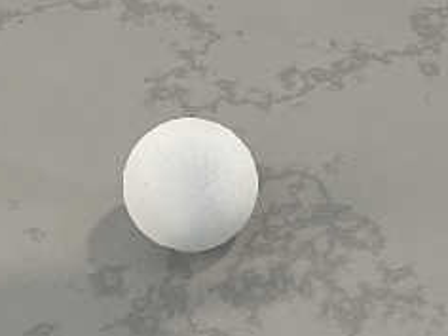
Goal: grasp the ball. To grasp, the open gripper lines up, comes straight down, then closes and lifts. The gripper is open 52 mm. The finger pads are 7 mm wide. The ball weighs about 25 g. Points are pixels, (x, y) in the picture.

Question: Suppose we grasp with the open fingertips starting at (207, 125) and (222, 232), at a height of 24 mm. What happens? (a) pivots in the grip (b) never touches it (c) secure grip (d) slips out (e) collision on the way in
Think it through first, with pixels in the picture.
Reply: Way in: clear.
The fingers overlap it by 19 mm from their tips.
Width at the pads: 40 mm
Once gripped, the pads press on it about 20° from head-on.
Weight: about 25 g
Center of mass: (191, 184), 8 mm horizontally from the middle of where it's gripped
The pads can hold that.
Answer: c
